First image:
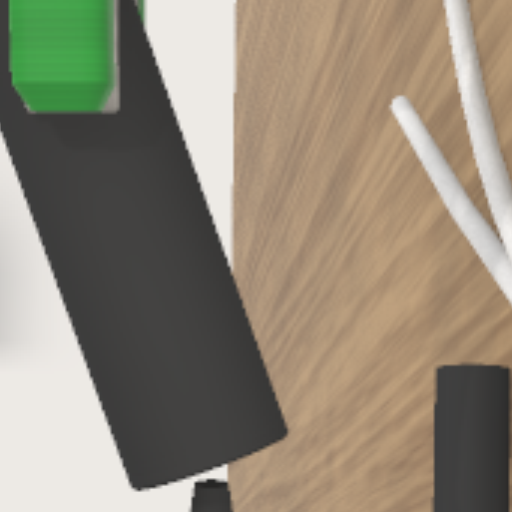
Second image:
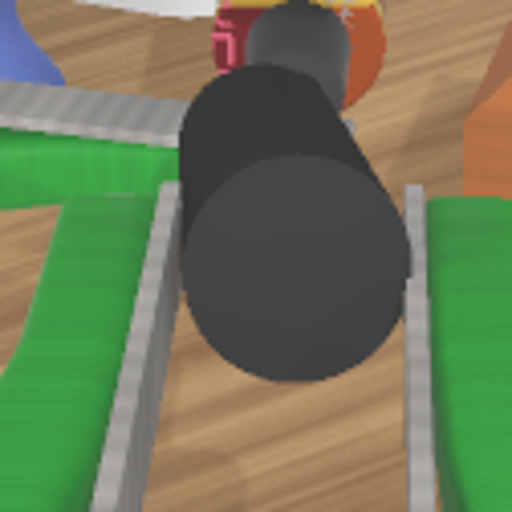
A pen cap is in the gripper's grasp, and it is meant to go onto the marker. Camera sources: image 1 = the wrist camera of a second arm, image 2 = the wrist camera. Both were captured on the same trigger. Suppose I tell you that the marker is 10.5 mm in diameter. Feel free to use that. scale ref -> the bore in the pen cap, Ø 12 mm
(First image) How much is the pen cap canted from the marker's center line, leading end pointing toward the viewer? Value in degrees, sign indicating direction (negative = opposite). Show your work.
If it were straight, the pen cap would be seen about 77° from end-on
It's seen about 85° from end-on
Its rear end leans 85 - 77 = 8° away from the viewer, so its leading end points toward the viewer
Answer: +8
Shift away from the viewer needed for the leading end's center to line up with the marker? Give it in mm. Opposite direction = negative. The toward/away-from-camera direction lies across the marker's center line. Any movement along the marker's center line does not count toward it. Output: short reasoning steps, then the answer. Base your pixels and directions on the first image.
The first image: leading end at (211, 462), marker at (211, 483)
The second image: leading end at (260, 146), marker at (292, 130)
Let g be the gap along the axis, d the offset away from the first image's camera, and s the offset to the right in the first image
s ≈ 0.0 mm
In the first image it looks 1.9 mm out along the axis: 0.97 g + 0.24 d = 1.9
In the second image it looks -2.7 mm across the axis (right is positive): 0.99 d + 0.13 s = -2.7
Solving: g = 2.6 mm, d = -2.7 mm
Answer: +2.7
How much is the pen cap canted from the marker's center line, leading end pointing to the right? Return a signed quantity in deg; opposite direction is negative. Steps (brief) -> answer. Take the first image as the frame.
Leading end at (211, 462)
30 mm back along its center line: (96, 143)
If it were straight, that would be at (208, 119)
The difference has a component of 114.4 px to the left
At about 11.52 px/mm, that's 114.4 / 11.52 = 9.9 mm
Its rear end leans asin(9.9 / 30) = 19° that way, so its leading end points to the right
Answer: +19
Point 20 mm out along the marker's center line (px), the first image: (209, 266)
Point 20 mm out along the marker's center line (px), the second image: (283, 251)
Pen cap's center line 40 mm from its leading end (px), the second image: (291, 247)
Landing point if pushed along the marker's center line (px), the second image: (262, 131)
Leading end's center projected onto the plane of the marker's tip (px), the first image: (211, 491)
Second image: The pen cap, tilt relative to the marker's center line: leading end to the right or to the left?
Left
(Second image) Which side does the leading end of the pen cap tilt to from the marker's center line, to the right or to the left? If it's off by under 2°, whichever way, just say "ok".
Left
